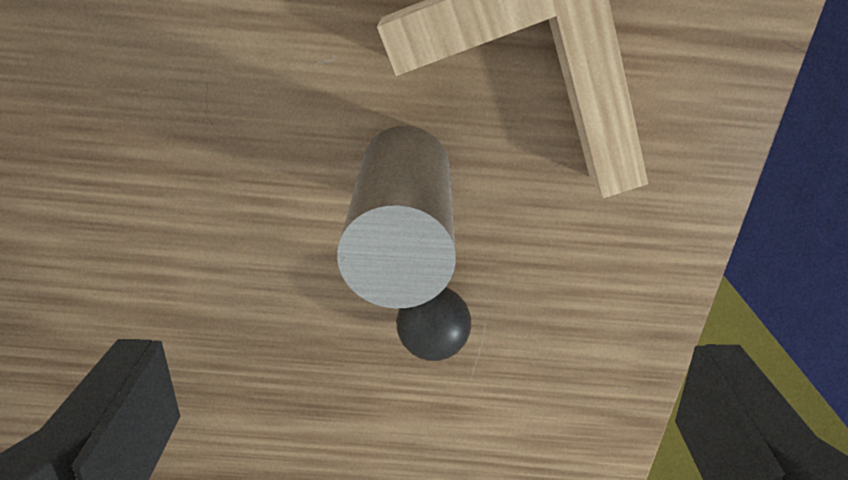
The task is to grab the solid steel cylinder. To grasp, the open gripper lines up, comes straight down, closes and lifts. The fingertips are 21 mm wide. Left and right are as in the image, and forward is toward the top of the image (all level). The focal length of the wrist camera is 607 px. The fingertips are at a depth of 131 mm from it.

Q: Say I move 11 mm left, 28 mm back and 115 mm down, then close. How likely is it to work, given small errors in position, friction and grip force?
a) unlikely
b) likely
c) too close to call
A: c

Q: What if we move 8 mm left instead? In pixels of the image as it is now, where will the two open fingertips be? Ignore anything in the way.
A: [135, 378] and [645, 383]

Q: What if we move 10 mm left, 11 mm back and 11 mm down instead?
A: [155, 383] and [615, 387]
